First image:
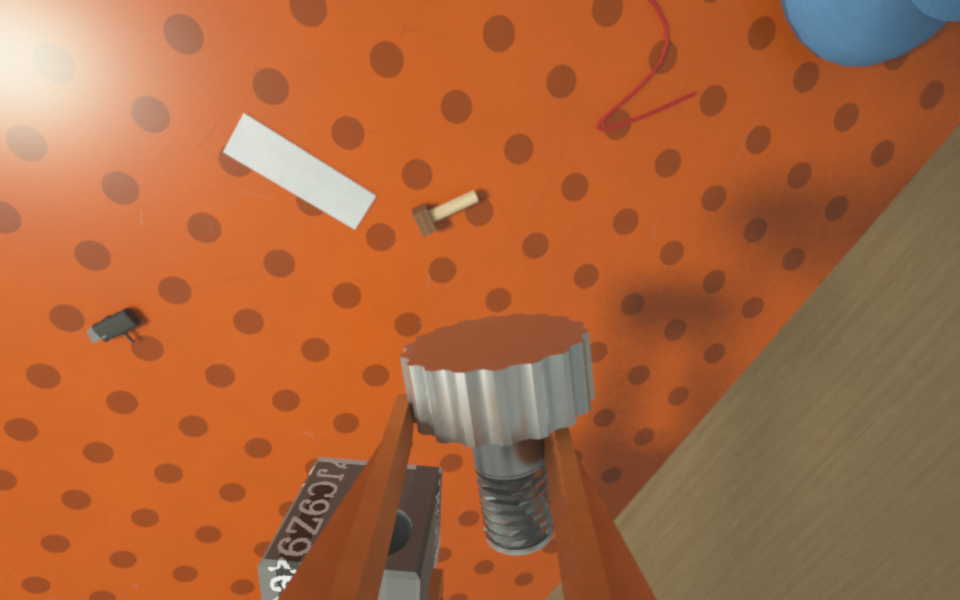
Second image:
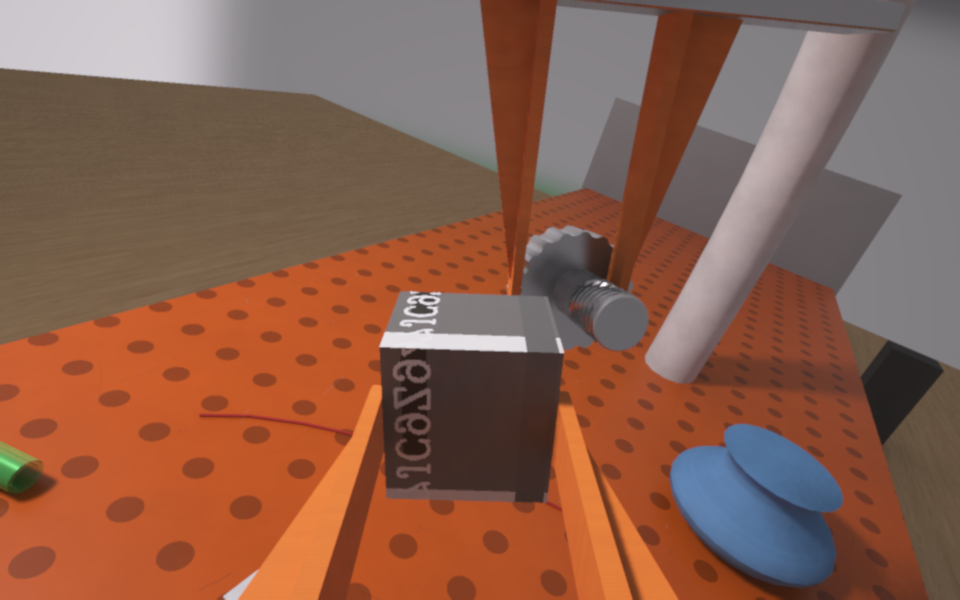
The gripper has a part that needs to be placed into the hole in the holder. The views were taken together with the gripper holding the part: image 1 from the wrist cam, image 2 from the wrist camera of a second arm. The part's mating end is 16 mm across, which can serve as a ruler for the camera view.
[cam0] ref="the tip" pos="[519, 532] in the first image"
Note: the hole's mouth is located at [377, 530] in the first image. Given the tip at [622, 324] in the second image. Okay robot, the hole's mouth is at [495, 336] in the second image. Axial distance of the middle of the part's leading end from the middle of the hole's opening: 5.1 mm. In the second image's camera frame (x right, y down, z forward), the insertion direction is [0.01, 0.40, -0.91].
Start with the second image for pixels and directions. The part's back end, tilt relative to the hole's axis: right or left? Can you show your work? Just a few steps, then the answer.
Tip at [622, 324]
30 mm back along its center line: [578, 294]
If it were straight, that would be at [598, 282]
The difference has a component of 22.6 px left
At about 3.27 px/mm, that's 22.6 / 3.27 = 6.9 mm
Its back end leans asin(6.9 / 30) = 13° that way, so its tip points right
So: left
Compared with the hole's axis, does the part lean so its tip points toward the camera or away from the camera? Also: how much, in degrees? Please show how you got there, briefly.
Tip at [622, 324]
30 mm back along its center line: [578, 294]
If it were straight, that would be at [598, 282]
The difference has a component of 4.5 px away from the camera
At about 2.94 px/mm, that's 4.5 / 2.94 = 1.5 mm
Its back end leans asin(1.5 / 30) = 3° that way, so its tip points toward the camera
So: toward, 3 degrees
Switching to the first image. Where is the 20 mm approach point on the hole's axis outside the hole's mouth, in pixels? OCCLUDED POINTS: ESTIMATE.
[376, 459]
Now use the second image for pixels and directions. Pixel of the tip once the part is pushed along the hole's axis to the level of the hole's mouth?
[627, 333]
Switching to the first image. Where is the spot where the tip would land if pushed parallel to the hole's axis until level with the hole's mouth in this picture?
[518, 550]
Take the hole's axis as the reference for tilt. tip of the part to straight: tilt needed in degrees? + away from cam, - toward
+9°
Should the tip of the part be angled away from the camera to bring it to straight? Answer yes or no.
yes
